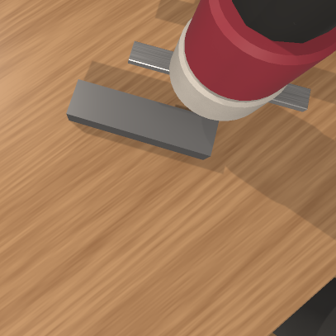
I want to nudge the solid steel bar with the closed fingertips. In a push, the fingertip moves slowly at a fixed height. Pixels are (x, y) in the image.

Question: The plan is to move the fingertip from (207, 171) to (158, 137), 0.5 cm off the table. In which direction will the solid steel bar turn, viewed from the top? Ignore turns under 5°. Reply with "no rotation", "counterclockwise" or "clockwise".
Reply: counterclockwise
